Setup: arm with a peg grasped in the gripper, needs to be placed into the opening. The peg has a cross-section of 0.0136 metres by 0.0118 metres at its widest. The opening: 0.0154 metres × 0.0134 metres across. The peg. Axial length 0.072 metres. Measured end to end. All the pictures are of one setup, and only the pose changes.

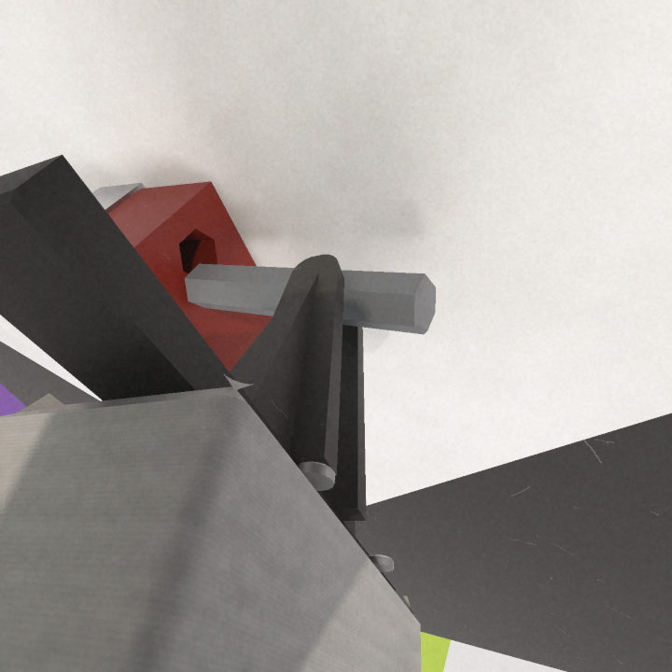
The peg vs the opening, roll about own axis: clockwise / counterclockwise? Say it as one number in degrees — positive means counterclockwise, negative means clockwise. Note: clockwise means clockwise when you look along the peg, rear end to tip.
0.4
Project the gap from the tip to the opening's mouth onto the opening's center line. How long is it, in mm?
0.4 mm

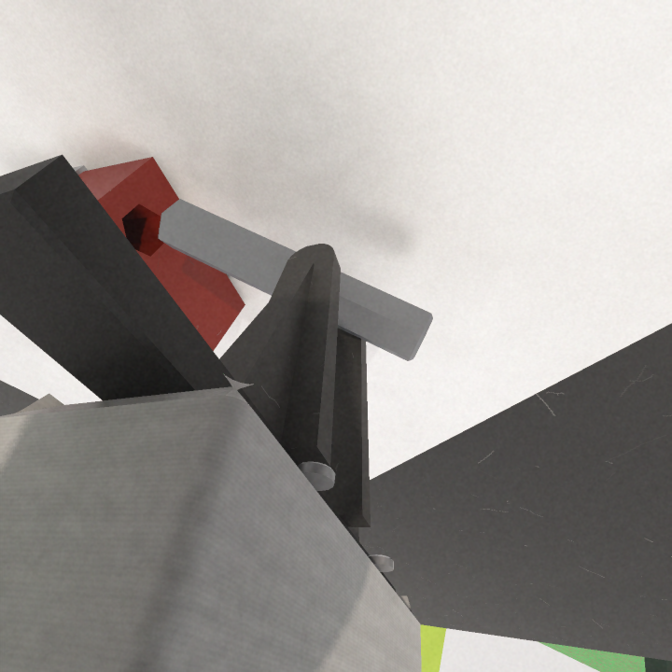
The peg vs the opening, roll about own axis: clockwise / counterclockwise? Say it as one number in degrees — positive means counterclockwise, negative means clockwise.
-0.5
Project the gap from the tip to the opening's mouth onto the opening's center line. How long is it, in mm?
19.1 mm

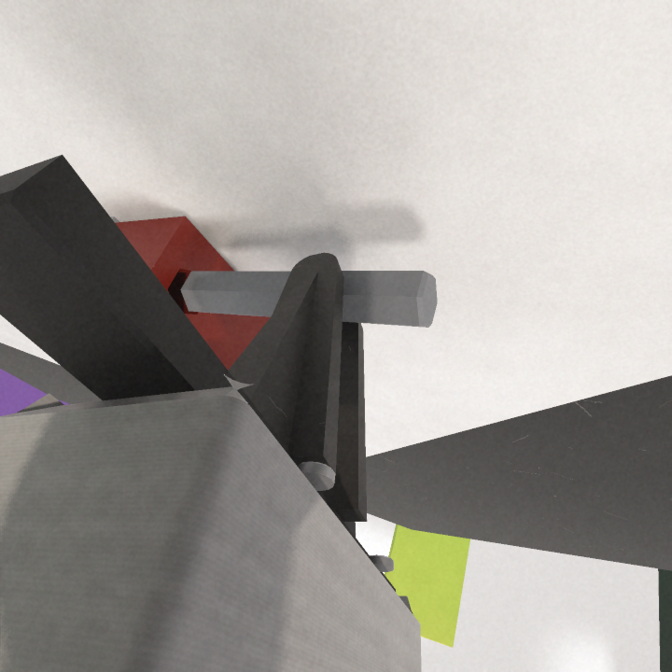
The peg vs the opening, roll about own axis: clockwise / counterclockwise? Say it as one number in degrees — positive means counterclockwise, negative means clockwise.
0.0
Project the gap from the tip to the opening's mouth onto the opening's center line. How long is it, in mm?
3.8 mm

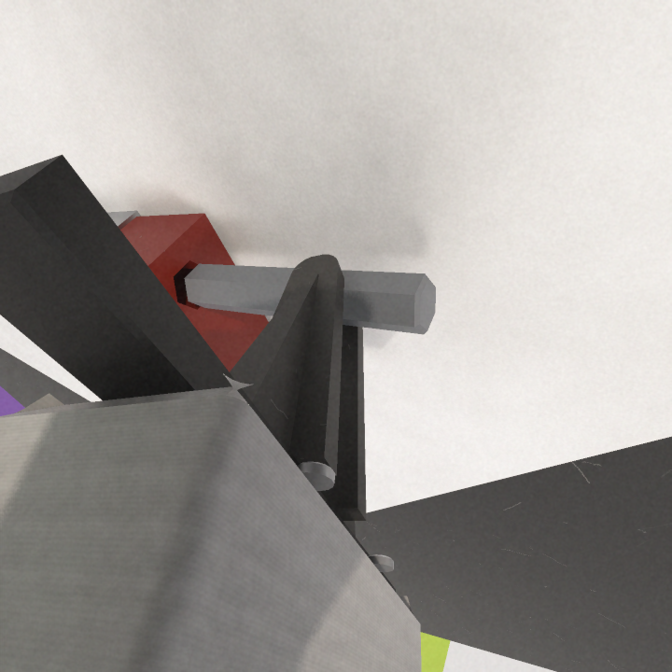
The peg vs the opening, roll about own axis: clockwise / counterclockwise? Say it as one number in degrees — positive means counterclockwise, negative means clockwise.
0.0
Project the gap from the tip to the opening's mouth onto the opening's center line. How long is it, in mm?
2.9 mm
